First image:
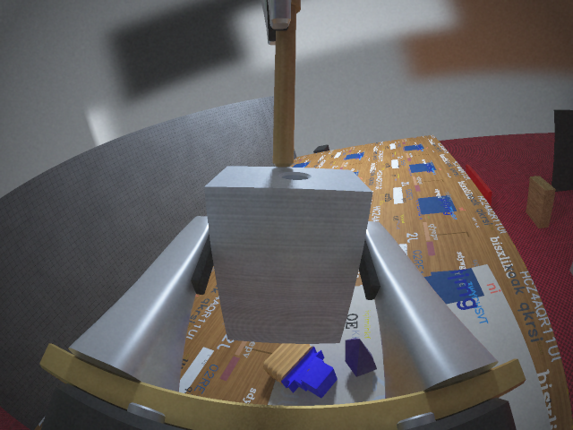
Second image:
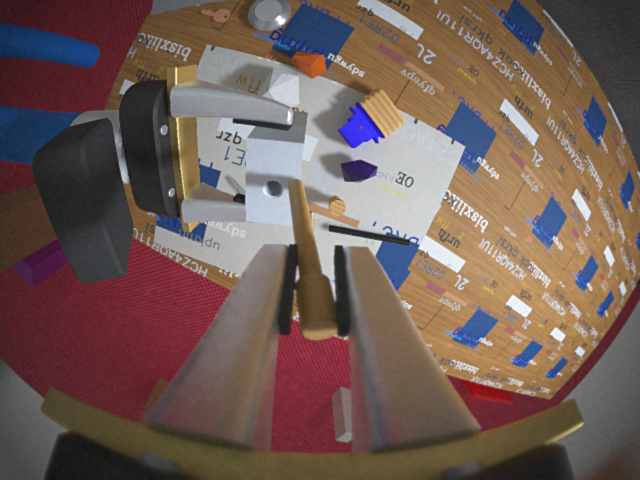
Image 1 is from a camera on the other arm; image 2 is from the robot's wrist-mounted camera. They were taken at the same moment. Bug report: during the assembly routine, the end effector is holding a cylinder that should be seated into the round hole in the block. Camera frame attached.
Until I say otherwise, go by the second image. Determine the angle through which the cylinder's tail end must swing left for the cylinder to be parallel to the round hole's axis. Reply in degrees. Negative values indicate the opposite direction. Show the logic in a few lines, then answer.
Tip at [295, 184]
50 mm back along its center line: [311, 275]
If it were straight, that would be at [284, 275]
The difference has a component of 26.2 px right
At about 3.8 px/mm, that's 26.2 / 3.8 = 6.9 mm
Its tail end leans asin(6.9 / 50) = 8° that way, so its tip points left
Final answer: 8
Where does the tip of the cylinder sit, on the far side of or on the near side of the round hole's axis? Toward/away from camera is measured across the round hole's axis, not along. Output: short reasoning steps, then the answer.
The second image: tip at [295, 184], round hole at [273, 189]
The first image: tip at [283, 166], round hole at [295, 175]
Let g be the gap along the axis, d the offset away from the second image's camera, and s the offset to the right in the second image
s ≈ 8.6 mm
In the second image it looks -4.1 mm out along the axis: 0.5 g + 0.86 d - 0.07 s = -4.1
In the first image it looks 2.6 mm out along the axis: 0.97 g - 0.02 d + 0.25 s = 2.6
Solving: g = 0.4 mm, d = -4.3 mm
Final answer: near side
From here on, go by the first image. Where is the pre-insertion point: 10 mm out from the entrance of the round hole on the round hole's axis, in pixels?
[296, 138]
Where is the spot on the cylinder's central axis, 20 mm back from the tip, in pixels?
[284, 101]
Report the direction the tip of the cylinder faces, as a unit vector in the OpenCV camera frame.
[-0.02, 0.96, 0.27]
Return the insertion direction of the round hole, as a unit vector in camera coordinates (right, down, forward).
[-0.03, 0.92, 0.40]
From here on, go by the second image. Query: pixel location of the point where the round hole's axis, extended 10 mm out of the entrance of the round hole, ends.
[269, 201]
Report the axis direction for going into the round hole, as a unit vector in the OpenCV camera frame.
[-0.01, -0.63, 0.77]
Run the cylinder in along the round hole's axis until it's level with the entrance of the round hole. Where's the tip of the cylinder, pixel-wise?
[295, 184]
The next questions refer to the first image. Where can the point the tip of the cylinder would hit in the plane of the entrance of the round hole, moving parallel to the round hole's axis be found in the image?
[283, 168]
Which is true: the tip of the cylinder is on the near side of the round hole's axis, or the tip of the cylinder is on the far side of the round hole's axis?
far side
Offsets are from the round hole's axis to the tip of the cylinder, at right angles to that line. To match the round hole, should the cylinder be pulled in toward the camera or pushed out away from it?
Pulled in
